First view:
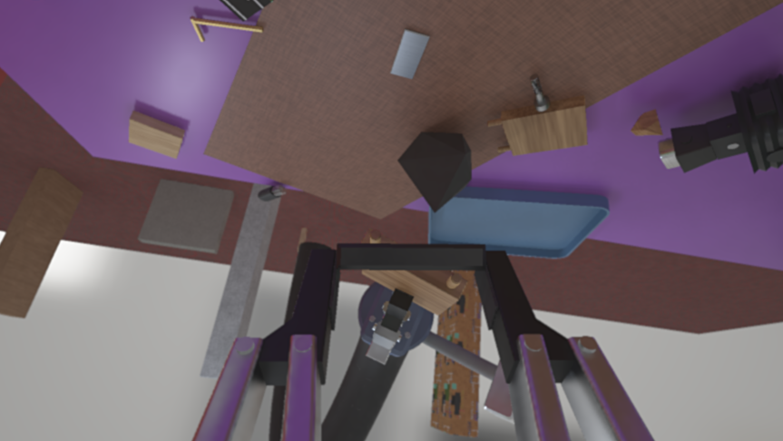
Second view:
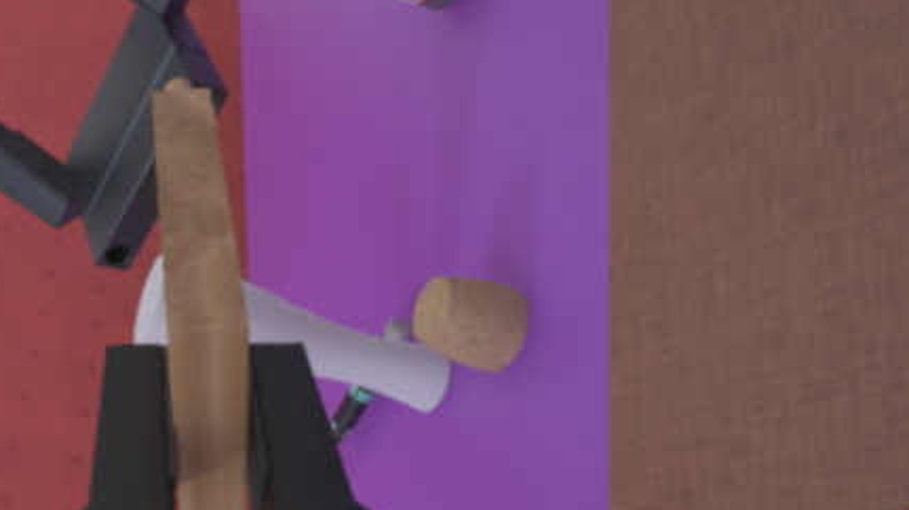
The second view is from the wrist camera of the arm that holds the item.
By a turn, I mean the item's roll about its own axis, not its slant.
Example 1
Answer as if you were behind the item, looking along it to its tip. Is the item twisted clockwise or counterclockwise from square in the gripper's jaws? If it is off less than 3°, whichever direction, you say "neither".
Counterclockwise
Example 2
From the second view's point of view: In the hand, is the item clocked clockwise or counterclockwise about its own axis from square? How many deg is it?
Counterclockwise, 4.3°
